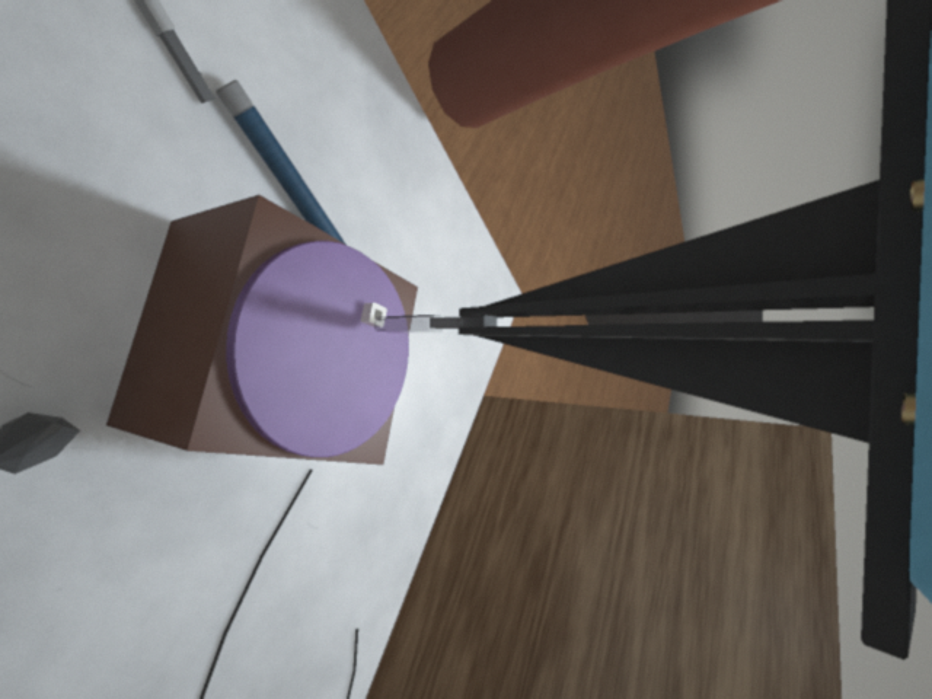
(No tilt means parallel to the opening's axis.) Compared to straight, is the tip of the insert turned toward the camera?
No

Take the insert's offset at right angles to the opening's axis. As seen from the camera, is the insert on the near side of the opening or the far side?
near

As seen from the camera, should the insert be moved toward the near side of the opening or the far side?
far

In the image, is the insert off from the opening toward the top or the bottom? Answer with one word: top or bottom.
bottom

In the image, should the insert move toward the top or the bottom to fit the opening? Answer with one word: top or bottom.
top
